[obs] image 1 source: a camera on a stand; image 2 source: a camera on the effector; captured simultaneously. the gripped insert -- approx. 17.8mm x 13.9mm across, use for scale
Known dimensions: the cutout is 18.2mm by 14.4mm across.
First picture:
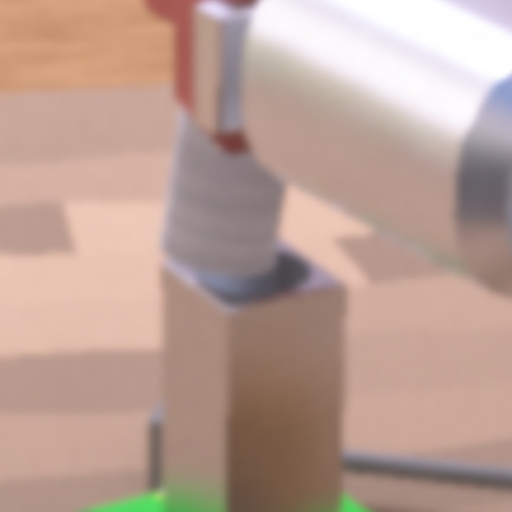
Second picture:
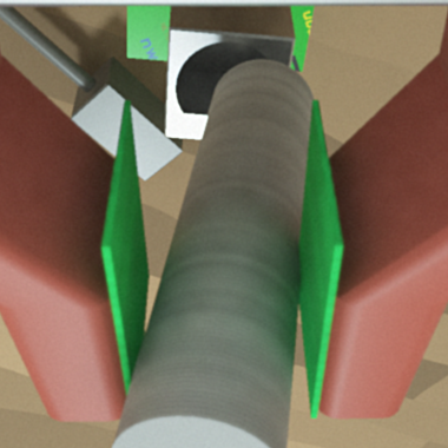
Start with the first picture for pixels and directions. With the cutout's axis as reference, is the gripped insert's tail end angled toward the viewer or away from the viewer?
away
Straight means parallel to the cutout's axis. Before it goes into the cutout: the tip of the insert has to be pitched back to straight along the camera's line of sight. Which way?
Away from the lens
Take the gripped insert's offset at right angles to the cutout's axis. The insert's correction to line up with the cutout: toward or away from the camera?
Away
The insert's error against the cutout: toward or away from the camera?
Toward
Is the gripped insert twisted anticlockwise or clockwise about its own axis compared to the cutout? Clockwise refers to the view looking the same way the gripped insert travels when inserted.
anticlockwise
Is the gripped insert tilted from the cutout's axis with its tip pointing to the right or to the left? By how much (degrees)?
left, 8°
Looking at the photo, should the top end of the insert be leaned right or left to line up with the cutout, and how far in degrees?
Left, 8°
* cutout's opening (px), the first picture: [253, 271]
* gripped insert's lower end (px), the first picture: [216, 252]
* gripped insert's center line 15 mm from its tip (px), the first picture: [231, 162]
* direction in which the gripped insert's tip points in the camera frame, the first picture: [-0.18, 0.90, 0.41]
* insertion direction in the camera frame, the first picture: [-0.04, 0.89, 0.45]
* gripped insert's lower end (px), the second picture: [263, 109]
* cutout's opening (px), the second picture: [226, 91]
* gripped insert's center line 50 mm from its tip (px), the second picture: [226, 308]
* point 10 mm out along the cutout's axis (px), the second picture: [227, 123]
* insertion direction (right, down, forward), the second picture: [-0.02, -0.73, 0.68]
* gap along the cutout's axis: 4 mm
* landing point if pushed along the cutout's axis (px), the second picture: [262, 95]
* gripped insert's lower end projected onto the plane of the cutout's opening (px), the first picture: [216, 277]
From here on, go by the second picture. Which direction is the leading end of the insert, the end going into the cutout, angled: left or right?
right
